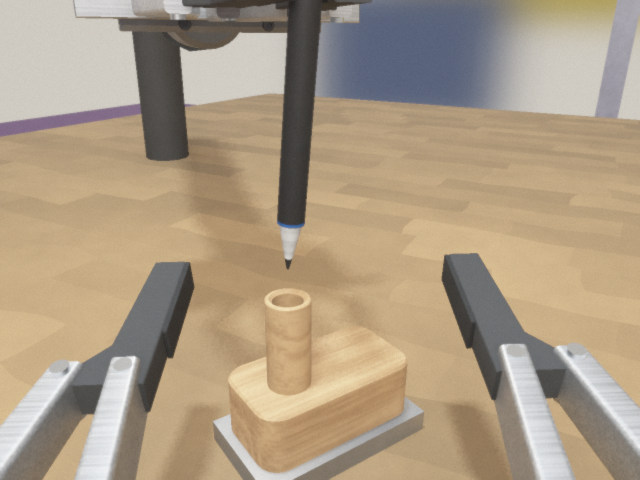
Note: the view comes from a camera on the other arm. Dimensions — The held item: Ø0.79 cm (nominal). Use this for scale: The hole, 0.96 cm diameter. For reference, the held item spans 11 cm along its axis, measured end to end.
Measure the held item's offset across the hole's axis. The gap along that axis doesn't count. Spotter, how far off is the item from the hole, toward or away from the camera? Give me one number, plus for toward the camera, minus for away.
-2.9 mm
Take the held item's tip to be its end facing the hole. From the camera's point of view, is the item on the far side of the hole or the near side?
The far side
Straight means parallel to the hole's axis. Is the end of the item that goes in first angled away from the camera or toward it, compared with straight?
away
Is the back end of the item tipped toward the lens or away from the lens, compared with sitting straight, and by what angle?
Toward the lens, 4°
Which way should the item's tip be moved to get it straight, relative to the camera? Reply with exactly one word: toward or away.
toward
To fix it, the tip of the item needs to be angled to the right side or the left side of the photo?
It needs to be angled to the right side.
